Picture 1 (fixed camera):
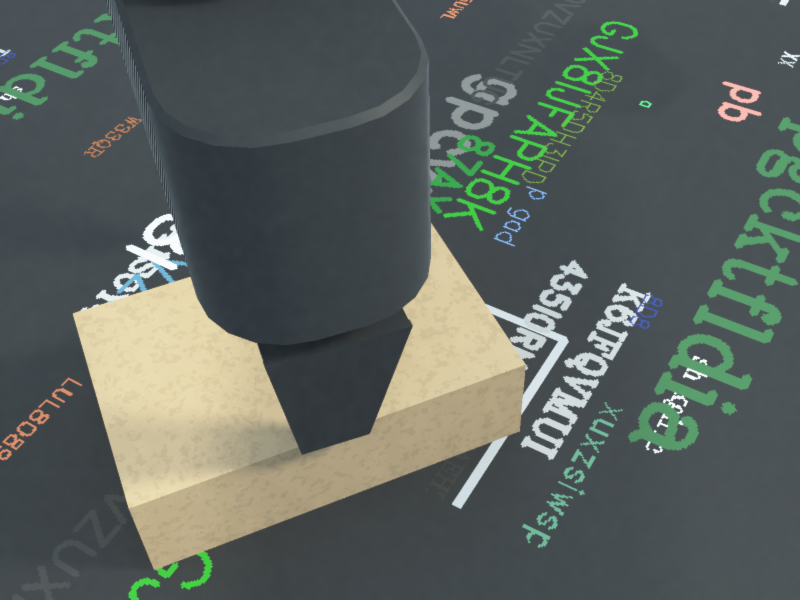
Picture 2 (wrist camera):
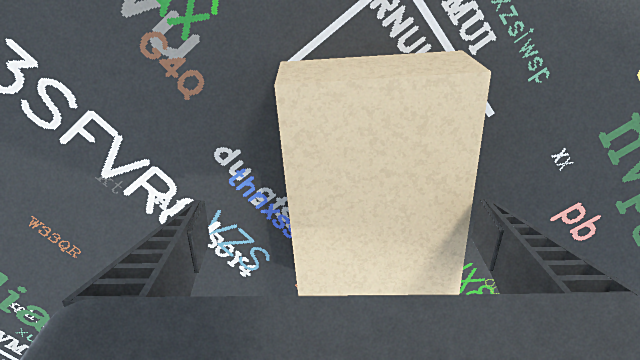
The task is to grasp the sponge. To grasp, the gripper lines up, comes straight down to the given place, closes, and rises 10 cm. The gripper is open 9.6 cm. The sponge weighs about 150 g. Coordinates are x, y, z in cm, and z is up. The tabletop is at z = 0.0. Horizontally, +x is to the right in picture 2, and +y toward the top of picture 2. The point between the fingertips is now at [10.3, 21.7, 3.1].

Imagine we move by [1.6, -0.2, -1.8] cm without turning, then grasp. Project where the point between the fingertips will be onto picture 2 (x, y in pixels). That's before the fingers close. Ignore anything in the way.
[378, 196]

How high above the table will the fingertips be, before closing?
1.4 cm

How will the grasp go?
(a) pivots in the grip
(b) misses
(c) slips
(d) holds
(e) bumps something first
d

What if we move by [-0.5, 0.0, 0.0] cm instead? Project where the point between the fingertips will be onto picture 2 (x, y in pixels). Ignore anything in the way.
[329, 219]

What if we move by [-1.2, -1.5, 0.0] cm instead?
[310, 251]
